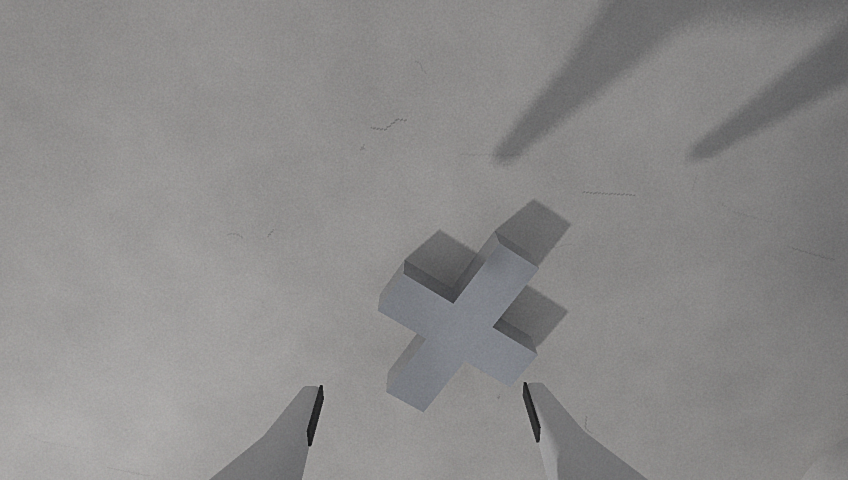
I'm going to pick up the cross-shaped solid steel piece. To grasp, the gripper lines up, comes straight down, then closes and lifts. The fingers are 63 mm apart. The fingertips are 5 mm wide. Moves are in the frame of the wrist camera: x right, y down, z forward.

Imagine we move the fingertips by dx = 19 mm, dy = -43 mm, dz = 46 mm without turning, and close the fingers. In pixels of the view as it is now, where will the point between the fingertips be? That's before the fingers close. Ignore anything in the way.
[469, 252]

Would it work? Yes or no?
No

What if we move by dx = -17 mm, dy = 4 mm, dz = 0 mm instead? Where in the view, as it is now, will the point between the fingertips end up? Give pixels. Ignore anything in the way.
[368, 401]

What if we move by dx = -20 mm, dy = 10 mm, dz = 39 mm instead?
[371, 386]

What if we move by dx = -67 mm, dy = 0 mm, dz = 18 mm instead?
[231, 375]

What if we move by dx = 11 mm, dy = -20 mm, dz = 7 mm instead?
[457, 324]

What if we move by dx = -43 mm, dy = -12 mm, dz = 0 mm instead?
[288, 351]

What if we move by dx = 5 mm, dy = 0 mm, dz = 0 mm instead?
[439, 390]
